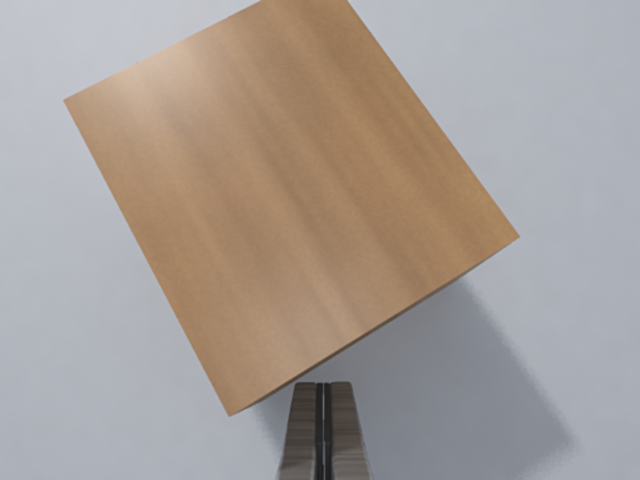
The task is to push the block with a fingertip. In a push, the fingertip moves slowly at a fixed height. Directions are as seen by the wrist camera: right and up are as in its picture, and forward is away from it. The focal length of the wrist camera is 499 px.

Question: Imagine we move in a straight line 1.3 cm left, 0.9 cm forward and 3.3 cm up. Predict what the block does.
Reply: It slides, and turns clockwise by about 15° (seen from above).

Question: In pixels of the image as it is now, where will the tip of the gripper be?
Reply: (276, 287)
